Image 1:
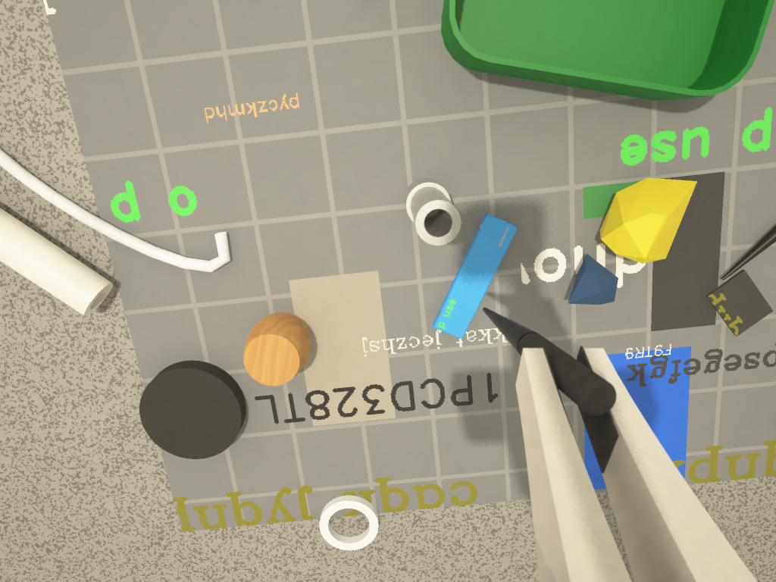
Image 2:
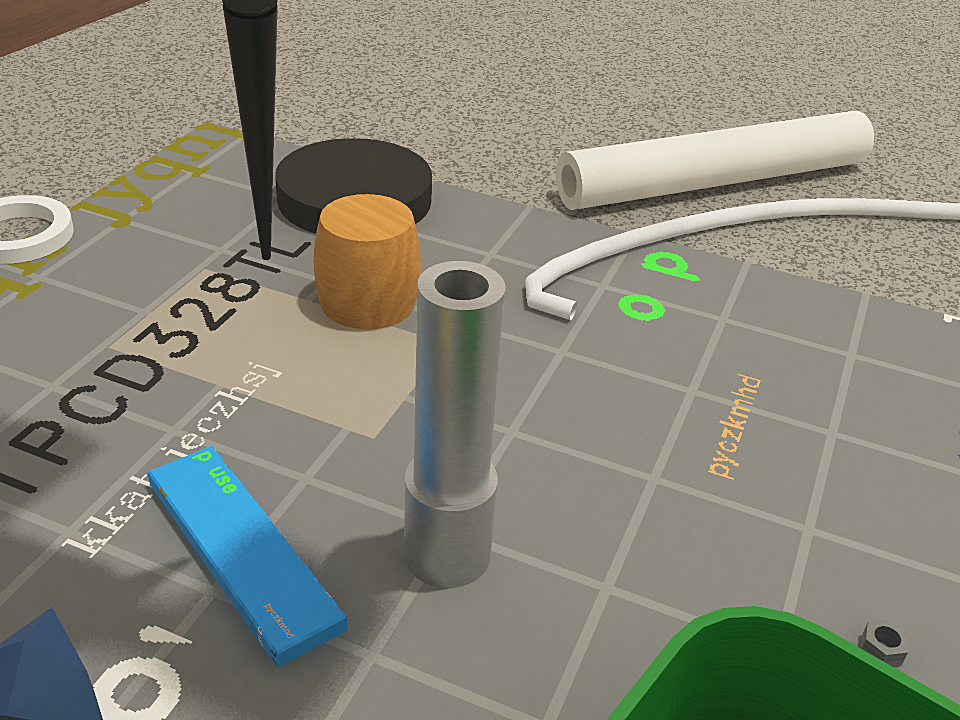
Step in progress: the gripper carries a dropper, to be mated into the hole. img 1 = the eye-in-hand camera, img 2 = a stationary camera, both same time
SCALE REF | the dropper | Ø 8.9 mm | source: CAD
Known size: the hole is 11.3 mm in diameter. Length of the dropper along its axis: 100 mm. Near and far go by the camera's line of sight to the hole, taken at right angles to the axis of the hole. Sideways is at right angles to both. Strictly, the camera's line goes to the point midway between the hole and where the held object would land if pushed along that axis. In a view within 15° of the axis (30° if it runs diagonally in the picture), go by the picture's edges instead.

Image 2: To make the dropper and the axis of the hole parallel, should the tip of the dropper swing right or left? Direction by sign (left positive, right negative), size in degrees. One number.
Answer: -2
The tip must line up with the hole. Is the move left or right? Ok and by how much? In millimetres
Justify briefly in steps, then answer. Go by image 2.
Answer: Tip at x=266, y=257, hole at x=461, y=284
Gap along the axis ≈ 4.3 mm
Pushed straight in, it lands at x=267, y=274
Its miss has a component of 193.7 px left
Scale that way ≈ 4.88 px/mm
Offset = 193.7 / 4.88 = 39.7 mm
Answer: right, 39.7 mm
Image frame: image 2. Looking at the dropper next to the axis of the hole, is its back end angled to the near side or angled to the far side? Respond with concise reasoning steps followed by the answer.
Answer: Tip at x=266, y=257
50 mm back along its center line: x=251, y=30
If it were straight, that would be at x=245, y=12
The difference has a component of 14.9 px to the near side
At about 2.16 px/mm, that's 14.9 / 2.16 = 6.9 mm
Its back end leans asin(6.9 / 50) = 8° that way, so its tip points to the far side
Answer: near side
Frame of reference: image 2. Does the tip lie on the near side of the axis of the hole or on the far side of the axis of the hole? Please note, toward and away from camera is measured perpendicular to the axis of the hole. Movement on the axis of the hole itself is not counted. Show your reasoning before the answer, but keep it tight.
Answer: Tip at x=266, y=257, hole at x=461, y=284
Gap along the axis ≈ 4.3 mm
Pushed straight in, it lands at x=267, y=274
Its miss has a component of 11.0 px to the far side
Scale that way ≈ 2.69 px/mm
Offset = 11.0 / 2.69 = 4.1 mm
Answer: far side
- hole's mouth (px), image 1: x=438, y=223
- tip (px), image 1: x=484, y=309
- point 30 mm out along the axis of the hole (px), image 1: x=445, y=236
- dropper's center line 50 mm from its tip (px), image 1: x=526, y=341
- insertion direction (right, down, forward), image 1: [0.00, -0.29, 0.96]
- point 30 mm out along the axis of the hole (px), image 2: x=468, y=152
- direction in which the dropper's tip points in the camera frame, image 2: [-0.10, 0.70, 0.71]
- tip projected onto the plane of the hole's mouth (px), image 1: x=482, y=306
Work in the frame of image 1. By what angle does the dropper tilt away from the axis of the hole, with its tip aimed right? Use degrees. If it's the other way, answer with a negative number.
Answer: -8
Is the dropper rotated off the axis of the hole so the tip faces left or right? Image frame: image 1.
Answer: left
